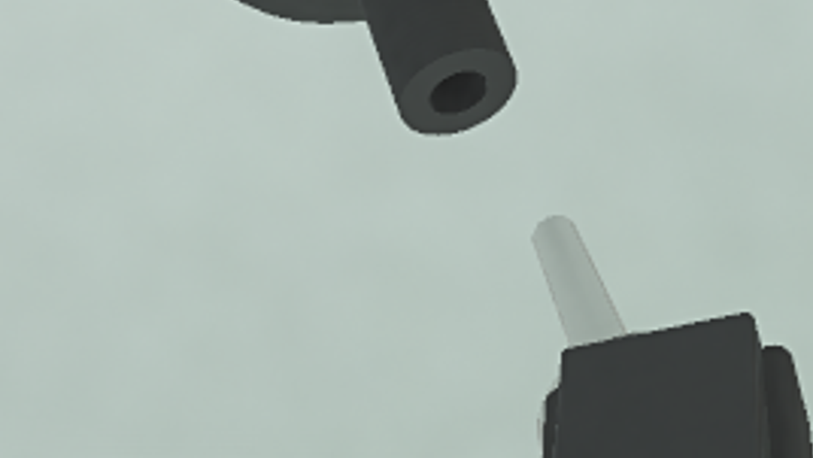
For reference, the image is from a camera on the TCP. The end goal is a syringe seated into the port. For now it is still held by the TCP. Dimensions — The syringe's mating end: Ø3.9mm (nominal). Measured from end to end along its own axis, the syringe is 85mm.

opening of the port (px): [458, 92]
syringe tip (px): [554, 235]
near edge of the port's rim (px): [451, 75]
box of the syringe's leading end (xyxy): [532, 215, 576, 254]
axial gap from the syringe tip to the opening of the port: 0.0145 m
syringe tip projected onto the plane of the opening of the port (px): [490, 79]
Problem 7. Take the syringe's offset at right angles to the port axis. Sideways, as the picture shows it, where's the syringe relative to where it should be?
Too far right
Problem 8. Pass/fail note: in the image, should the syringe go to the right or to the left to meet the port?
To the left
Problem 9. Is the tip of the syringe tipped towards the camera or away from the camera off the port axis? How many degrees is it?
20 degrees away
